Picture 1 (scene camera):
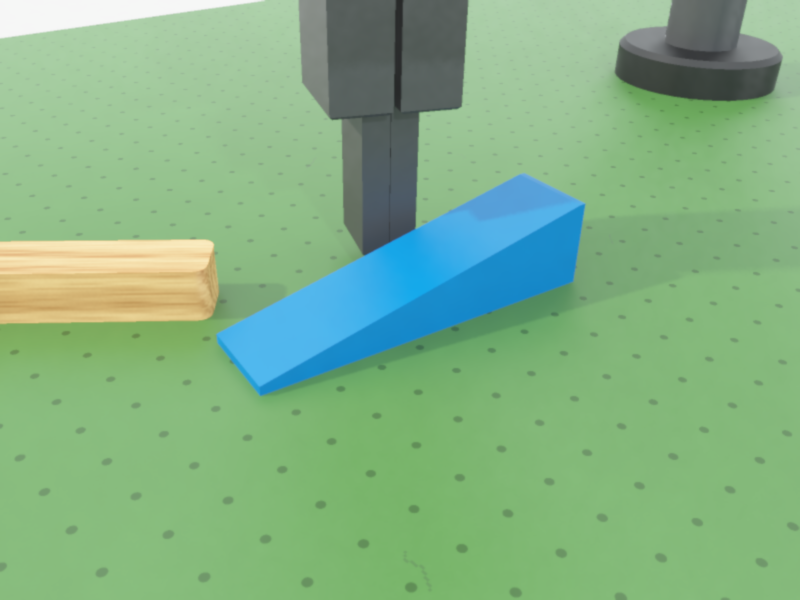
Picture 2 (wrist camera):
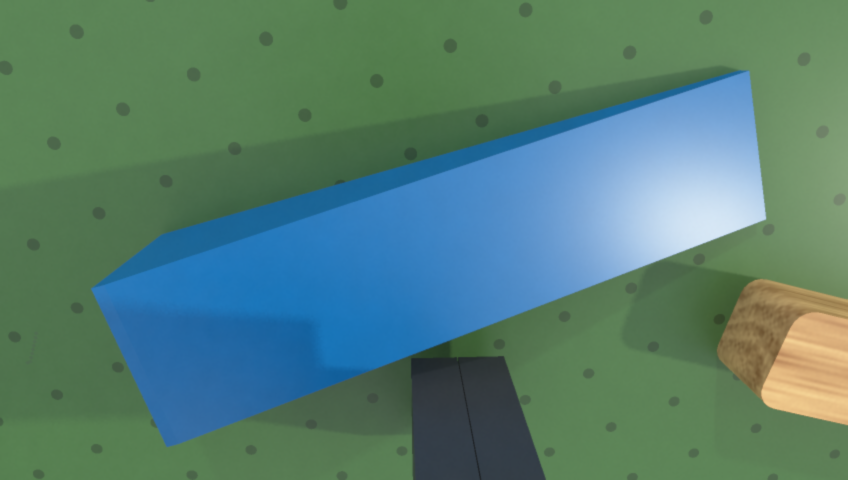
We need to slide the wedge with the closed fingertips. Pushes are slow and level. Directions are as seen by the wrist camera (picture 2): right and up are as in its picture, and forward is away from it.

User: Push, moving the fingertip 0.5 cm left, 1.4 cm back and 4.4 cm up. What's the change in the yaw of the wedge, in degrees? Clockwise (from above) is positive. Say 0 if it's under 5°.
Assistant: -34

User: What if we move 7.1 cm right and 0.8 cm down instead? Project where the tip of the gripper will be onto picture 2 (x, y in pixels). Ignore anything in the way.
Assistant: [818, 449]
